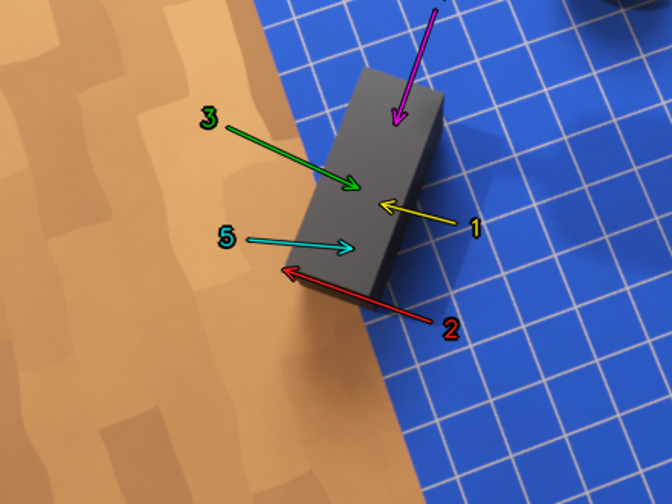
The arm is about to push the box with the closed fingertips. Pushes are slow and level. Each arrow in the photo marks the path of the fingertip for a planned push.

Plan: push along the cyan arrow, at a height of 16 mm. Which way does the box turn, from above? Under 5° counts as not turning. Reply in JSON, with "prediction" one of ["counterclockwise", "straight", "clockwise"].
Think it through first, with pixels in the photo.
The push goes from [248, 239] to [351, 248].
In the photo, it goes mostly right.
The center of mass is at [370, 193]. Projected to the push's height, it's at [371, 198].
The push's line passes below the center of mass.
Pushing right, below the center of mass, turns it counterclockwise.
Answer: {"prediction": "counterclockwise"}
